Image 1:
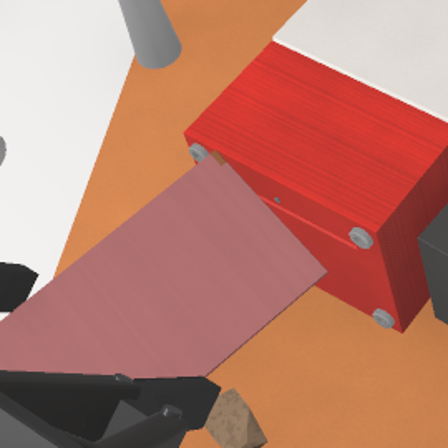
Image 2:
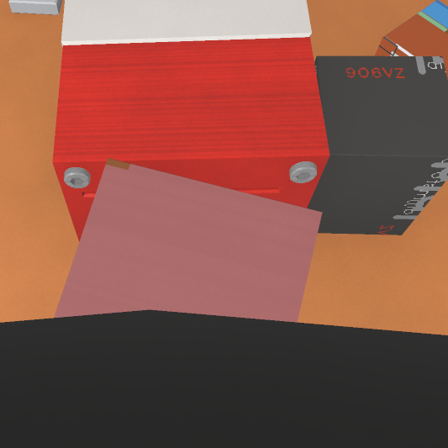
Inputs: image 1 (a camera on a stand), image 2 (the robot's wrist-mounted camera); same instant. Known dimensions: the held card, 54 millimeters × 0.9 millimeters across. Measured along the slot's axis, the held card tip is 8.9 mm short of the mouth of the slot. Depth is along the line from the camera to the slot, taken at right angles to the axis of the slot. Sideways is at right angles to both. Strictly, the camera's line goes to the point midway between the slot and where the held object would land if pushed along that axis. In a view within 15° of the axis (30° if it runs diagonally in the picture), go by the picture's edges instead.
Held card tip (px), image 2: (213, 184)
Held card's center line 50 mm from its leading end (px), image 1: (123, 330)
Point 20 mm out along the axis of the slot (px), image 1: (236, 258)
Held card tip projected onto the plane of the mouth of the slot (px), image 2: (211, 155)
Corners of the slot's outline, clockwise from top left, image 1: (212, 170), (351, 243), (352, 246), (213, 173)
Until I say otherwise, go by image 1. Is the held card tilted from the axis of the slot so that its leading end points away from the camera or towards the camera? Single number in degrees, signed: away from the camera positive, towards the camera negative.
-16
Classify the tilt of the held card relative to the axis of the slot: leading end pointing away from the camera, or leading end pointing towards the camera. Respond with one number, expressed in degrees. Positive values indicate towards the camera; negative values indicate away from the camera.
16
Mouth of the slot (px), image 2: (180, 192)
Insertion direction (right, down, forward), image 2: [0.00, -0.92, 0.39]
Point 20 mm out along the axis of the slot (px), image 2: (182, 255)
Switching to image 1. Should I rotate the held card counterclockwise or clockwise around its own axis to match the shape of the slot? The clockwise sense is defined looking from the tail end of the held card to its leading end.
Counterclockwise
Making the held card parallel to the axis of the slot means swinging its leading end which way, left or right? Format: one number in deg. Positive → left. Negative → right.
9
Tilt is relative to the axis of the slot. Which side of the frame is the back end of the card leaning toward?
Left
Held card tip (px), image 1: (270, 208)
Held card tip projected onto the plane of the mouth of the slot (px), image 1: (290, 186)
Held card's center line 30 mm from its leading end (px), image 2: (180, 299)
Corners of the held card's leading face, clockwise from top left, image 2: (113, 158), (316, 210), (315, 211), (113, 160)
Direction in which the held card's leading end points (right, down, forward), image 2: [0.28, -0.94, 0.22]
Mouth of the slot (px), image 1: (280, 207)
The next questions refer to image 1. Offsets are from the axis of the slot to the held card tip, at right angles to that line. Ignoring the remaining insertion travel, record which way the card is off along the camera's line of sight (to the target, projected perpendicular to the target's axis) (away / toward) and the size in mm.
Toward, 17 mm
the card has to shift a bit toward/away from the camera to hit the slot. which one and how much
away, 17 mm
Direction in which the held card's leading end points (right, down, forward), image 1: [0.74, -0.62, 0.28]
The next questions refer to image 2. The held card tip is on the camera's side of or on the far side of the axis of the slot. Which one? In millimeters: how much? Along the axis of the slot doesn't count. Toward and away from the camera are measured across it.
Camera's side, 15 mm
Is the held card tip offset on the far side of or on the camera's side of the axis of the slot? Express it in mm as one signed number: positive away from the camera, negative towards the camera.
-15
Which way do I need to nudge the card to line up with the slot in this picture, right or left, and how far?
Left, 9 mm
